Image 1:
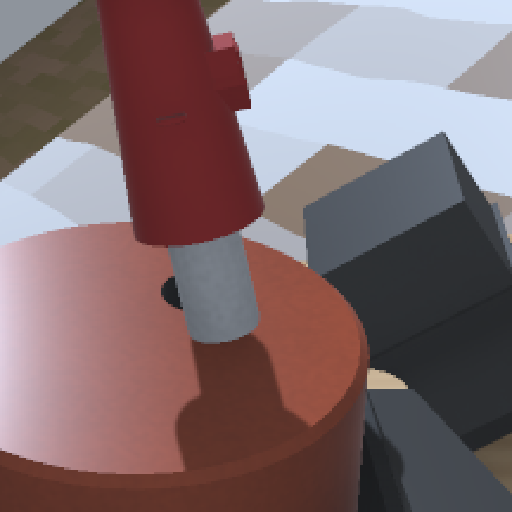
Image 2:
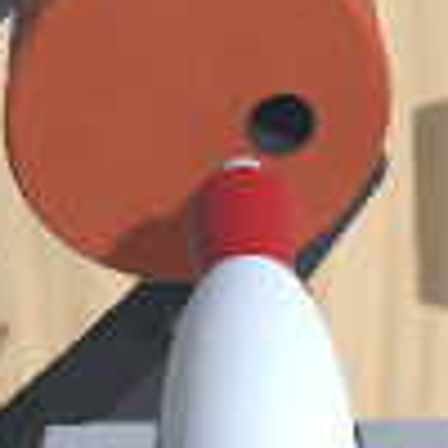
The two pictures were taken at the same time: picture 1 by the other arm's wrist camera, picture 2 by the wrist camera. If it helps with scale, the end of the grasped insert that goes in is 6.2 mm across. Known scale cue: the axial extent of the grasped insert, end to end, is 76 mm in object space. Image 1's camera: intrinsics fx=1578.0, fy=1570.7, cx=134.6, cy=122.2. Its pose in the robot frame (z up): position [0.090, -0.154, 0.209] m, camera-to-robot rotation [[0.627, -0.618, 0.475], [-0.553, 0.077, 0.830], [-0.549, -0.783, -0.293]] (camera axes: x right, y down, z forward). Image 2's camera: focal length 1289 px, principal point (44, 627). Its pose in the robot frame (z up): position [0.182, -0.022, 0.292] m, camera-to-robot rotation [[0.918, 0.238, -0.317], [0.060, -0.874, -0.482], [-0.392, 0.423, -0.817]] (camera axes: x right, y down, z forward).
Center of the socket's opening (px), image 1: (200, 291)
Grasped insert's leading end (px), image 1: (224, 327)
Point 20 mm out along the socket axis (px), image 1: (204, 88)
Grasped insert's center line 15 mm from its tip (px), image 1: (185, 163)
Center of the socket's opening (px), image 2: (280, 125)
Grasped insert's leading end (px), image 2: (239, 186)
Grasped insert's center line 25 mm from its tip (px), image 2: (245, 283)
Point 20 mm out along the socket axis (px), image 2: (296, 251)
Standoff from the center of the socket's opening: 1.0 mm
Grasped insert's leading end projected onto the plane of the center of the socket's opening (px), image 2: (239, 181)
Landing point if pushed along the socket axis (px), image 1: (224, 337)

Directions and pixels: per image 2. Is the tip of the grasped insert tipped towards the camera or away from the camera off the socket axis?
Away

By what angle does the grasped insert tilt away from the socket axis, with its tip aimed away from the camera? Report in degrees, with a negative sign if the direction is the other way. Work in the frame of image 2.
16

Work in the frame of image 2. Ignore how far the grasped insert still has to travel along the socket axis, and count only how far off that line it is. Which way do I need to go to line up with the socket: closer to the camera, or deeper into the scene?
Closer to the camera.

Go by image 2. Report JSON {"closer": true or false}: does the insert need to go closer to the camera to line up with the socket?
{"closer": true}

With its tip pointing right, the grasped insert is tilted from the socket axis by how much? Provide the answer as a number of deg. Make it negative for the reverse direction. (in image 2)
0

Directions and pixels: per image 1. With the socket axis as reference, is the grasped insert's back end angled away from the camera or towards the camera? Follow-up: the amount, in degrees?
9 degrees away

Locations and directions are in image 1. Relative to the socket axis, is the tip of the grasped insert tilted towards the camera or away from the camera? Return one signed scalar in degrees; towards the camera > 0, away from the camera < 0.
9

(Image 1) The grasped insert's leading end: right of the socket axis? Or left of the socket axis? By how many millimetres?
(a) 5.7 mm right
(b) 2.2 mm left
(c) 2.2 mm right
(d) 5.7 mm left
c
